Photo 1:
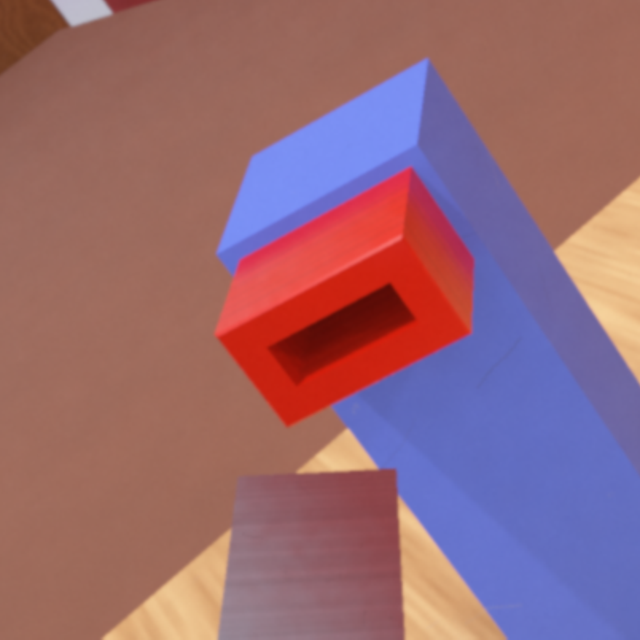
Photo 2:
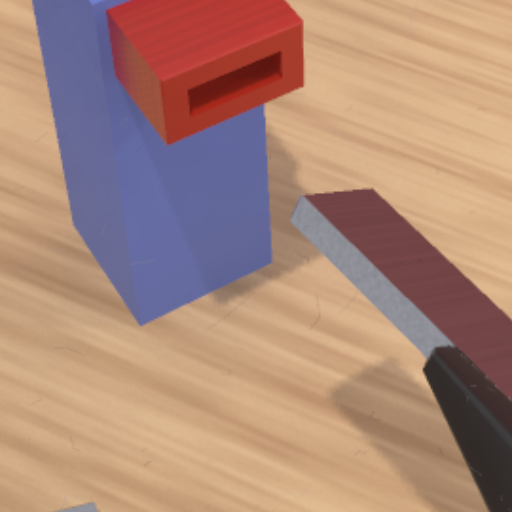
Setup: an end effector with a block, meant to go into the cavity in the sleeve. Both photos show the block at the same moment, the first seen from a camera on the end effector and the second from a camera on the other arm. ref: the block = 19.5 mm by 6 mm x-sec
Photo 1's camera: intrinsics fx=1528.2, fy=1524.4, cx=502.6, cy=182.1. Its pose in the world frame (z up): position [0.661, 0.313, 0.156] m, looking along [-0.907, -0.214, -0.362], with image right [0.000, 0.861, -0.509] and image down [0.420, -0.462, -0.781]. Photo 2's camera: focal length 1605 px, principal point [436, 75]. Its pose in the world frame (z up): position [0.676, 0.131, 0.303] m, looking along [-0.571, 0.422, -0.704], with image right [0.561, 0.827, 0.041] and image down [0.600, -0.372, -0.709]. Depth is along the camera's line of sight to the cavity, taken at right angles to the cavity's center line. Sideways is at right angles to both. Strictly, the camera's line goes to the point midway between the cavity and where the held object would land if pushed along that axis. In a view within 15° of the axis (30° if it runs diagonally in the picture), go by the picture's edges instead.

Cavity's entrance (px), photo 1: [342, 335]
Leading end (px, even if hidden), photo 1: [318, 489]
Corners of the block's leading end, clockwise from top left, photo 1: [244, 477], [391, 470], [392, 501], [246, 509]
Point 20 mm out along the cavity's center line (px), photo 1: [328, 411]
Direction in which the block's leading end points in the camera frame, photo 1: [-0.09, -0.37, 0.93]
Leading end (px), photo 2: [329, 202]
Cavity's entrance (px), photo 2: [236, 84]
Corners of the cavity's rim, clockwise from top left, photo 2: [187, 90], [281, 50], [282, 78], [190, 117]
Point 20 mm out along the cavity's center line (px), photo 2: [285, 145]
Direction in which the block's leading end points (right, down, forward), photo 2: [-0.65, -0.55, 0.52]
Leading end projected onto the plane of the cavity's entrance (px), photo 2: [236, 86]
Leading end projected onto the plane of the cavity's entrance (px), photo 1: [346, 339]
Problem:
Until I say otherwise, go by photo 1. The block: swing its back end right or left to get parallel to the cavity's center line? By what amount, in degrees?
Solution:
5° left
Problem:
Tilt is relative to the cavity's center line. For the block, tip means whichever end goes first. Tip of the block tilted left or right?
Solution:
Left
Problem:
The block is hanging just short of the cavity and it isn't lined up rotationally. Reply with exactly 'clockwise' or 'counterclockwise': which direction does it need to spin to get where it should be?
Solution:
counterclockwise
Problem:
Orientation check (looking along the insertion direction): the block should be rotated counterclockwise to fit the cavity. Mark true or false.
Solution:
True
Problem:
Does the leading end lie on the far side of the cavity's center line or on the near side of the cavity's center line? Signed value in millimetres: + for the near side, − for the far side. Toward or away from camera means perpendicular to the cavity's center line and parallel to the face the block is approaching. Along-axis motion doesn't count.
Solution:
-0.6
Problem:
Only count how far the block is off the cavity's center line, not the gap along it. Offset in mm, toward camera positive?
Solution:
-0.6 mm
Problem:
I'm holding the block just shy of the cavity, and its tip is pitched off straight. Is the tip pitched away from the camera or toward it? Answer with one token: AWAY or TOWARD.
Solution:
AWAY
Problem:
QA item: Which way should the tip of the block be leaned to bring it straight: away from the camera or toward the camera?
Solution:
The tip should be leaned 4° toward the camera.
